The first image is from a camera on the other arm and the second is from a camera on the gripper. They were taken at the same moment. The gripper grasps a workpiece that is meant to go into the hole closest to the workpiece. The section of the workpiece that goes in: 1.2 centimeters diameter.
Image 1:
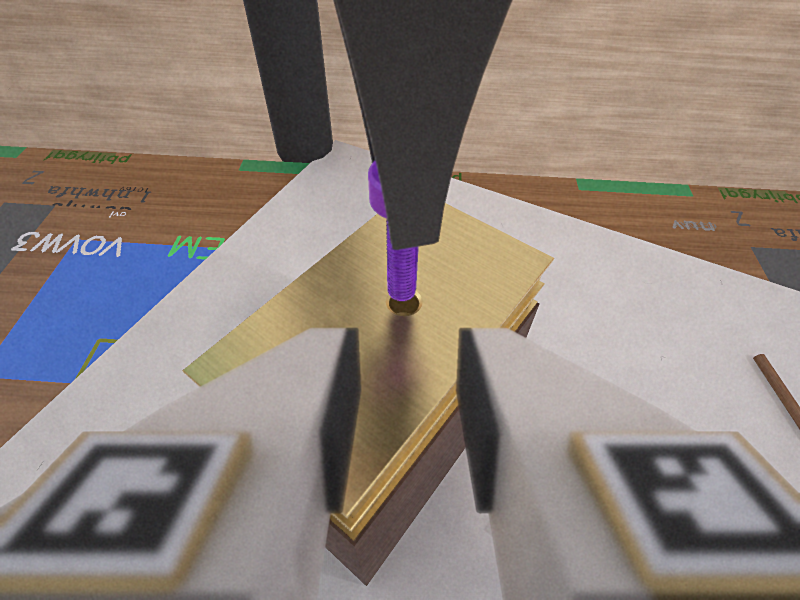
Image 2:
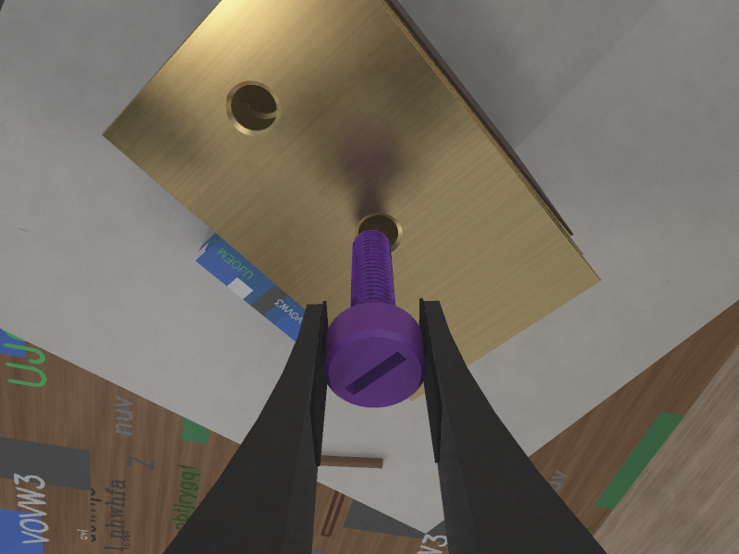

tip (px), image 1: [401, 290]
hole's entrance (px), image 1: [404, 301]
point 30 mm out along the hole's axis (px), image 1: [405, 252]
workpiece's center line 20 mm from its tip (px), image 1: [402, 256]
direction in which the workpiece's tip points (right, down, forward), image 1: [-0.02, 0.63, 0.78]
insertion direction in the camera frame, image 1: [-0.02, 0.63, 0.78]
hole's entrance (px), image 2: [378, 234]
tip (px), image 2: [371, 246]
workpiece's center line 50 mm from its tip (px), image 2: [374, 348]
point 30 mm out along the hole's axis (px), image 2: [380, 283]
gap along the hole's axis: 10.6 mm
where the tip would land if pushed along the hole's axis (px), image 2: [371, 230]
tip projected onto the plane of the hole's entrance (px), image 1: [401, 306]
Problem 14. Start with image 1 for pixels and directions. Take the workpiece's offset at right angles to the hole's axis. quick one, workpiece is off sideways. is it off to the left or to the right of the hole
to the left
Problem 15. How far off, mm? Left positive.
1.1 mm
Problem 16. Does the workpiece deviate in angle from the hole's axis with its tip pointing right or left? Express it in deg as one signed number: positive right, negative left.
0
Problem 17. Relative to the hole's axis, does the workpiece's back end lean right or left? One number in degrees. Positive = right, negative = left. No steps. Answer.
0
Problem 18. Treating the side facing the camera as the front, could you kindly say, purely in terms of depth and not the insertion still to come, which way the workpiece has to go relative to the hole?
Toward the back
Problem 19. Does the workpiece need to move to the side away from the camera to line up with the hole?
Yes
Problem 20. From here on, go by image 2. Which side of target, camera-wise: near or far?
Near.
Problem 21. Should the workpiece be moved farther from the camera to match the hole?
Yes
